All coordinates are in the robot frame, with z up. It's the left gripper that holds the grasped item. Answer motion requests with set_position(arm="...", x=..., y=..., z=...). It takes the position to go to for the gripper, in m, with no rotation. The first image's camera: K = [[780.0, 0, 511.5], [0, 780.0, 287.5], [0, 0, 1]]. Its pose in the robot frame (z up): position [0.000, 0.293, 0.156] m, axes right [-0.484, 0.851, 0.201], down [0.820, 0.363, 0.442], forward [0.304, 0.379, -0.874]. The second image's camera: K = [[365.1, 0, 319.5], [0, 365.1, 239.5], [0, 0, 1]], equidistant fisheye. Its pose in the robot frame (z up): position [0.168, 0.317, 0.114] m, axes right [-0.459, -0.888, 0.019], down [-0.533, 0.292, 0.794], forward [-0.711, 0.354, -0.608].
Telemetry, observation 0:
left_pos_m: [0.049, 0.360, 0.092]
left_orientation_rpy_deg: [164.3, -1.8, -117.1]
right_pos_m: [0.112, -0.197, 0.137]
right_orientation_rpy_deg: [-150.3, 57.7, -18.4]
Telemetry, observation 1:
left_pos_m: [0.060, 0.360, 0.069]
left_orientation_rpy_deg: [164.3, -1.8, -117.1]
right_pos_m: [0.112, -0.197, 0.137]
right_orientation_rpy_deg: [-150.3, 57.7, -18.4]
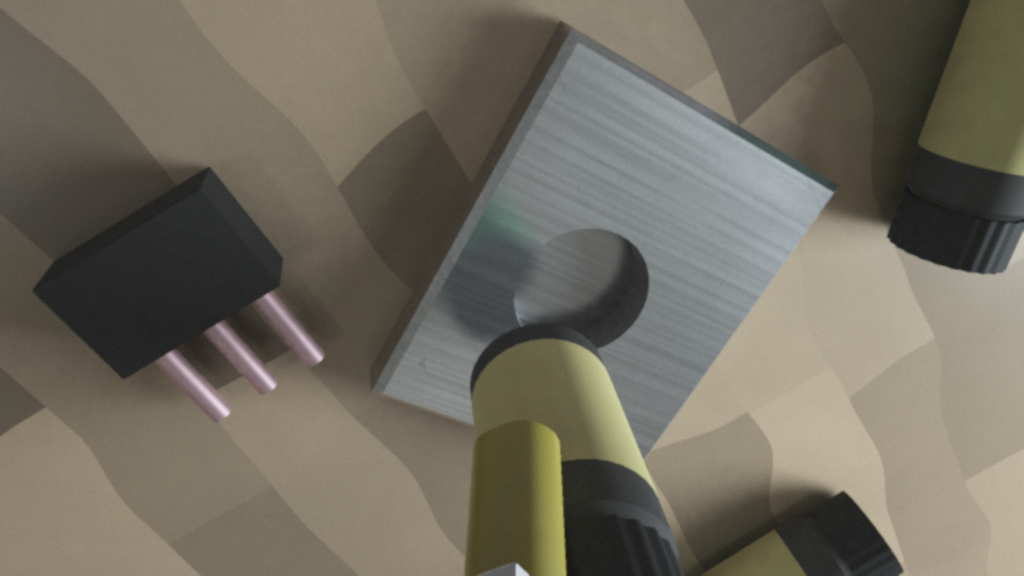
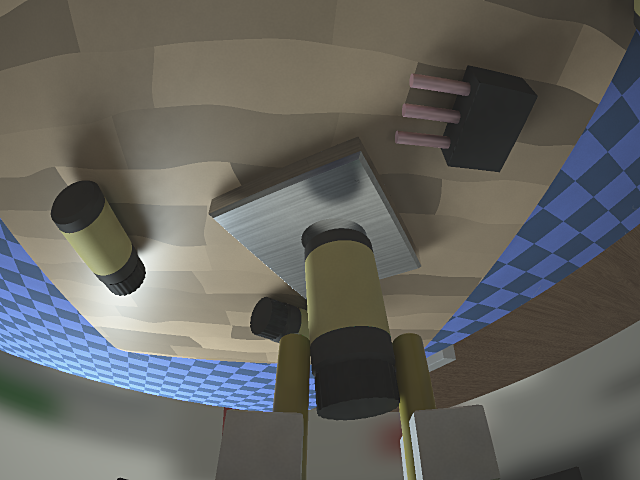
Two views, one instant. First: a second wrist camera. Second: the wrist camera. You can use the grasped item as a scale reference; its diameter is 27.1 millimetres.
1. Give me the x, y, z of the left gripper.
[0.060, 0.360, 0.069]
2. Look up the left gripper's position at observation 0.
[0.049, 0.360, 0.092]
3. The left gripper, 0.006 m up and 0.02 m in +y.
set_position(arm="left", x=0.060, y=0.380, z=0.075)
